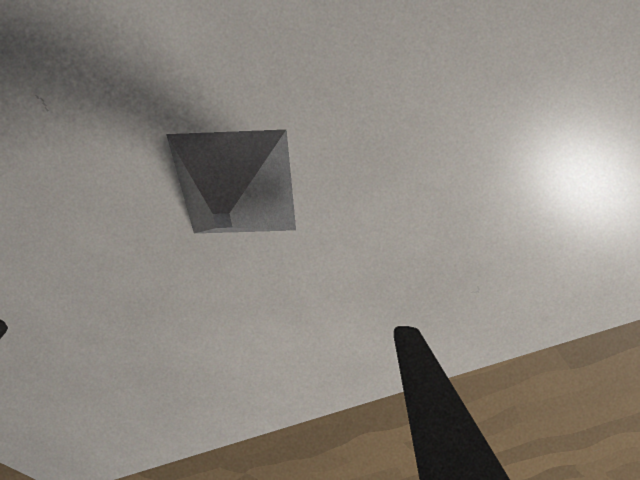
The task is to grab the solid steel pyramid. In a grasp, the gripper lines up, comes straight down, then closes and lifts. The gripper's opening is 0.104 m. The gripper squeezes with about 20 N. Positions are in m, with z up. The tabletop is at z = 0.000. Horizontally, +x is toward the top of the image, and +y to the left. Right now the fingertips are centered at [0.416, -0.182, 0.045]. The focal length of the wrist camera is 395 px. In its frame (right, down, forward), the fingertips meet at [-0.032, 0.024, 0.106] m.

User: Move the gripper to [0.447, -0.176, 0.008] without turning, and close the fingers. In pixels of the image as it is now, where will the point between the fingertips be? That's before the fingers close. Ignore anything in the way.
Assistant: [191, 163]

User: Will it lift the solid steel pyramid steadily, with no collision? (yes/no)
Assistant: no

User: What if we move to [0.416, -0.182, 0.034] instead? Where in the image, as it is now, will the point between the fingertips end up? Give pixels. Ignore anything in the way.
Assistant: [209, 300]

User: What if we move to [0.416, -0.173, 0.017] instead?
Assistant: [193, 263]

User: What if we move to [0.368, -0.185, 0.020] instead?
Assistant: [245, 362]

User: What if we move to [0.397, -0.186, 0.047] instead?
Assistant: [220, 378]

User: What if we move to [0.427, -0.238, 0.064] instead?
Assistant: [427, 364]

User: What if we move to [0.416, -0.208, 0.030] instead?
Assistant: [297, 291]

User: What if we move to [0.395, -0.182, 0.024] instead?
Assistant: [226, 323]
